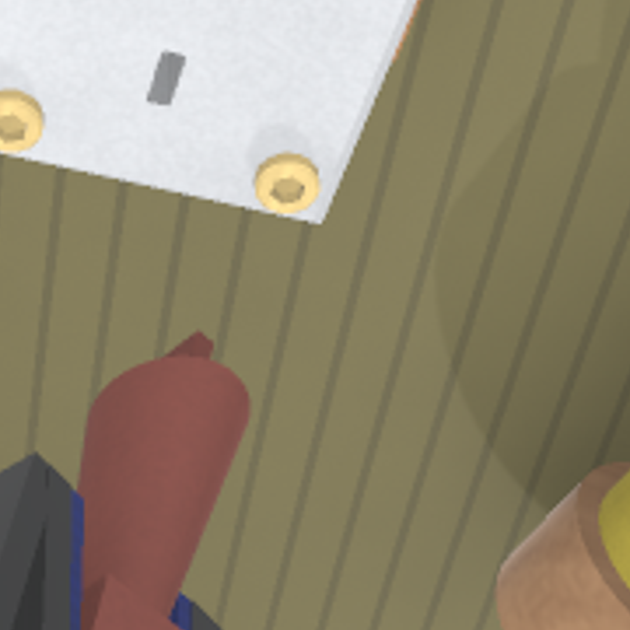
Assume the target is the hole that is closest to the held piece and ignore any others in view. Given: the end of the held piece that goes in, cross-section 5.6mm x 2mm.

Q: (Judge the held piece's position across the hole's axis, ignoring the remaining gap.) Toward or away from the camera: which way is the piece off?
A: Away from the camera
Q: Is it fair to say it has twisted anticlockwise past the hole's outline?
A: No
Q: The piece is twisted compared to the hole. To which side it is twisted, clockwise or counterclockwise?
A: Clockwise
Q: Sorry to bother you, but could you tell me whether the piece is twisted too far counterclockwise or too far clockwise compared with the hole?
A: Clockwise
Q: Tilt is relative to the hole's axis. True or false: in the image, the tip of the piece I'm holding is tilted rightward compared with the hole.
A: True
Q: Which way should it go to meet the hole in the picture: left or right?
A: Left
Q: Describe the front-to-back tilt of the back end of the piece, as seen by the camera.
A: Leaning toward the camera
